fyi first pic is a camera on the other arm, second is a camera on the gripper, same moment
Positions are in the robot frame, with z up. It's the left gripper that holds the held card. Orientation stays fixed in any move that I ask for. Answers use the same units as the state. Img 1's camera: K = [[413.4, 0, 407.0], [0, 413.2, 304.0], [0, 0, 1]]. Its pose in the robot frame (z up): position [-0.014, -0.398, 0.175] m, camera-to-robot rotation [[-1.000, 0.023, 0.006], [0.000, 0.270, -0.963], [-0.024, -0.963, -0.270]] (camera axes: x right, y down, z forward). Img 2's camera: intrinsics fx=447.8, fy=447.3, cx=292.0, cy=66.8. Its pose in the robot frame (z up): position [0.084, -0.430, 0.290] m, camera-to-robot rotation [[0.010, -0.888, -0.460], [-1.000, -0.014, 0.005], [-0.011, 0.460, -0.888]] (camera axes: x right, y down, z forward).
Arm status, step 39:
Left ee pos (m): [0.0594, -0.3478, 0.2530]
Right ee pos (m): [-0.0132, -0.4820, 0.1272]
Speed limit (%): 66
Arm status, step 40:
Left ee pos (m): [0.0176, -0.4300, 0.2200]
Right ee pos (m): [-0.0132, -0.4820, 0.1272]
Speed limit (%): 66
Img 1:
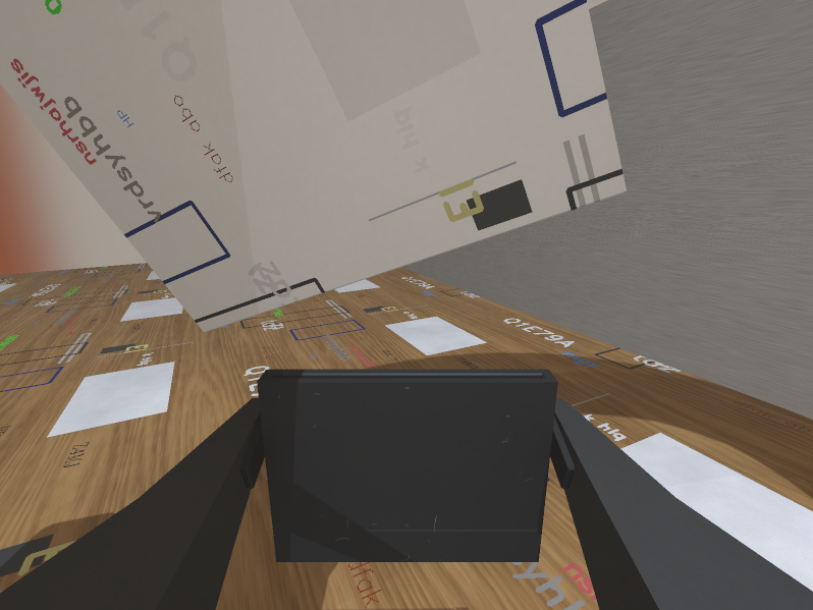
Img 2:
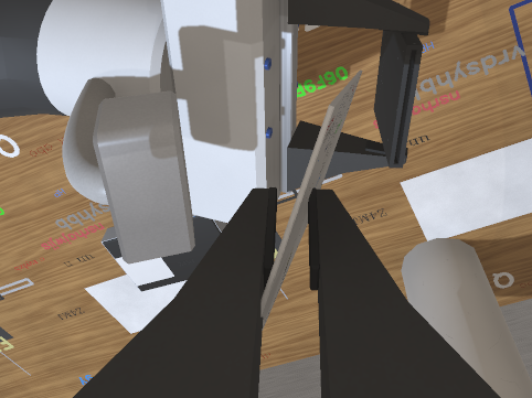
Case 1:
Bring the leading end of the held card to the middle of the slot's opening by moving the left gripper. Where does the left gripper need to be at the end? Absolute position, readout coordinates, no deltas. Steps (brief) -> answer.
Now at [0.0176, -0.4300, 0.2200]
Move by [-0.0036, -0.0300, -0.0268]
x: 0.0176 - 0.0036 = 0.0140
y: -0.4300 - 0.0300 = -0.4600
z: 0.2200 - 0.0268 = 0.1932
Answer: [0.0140, -0.4600, 0.1932]
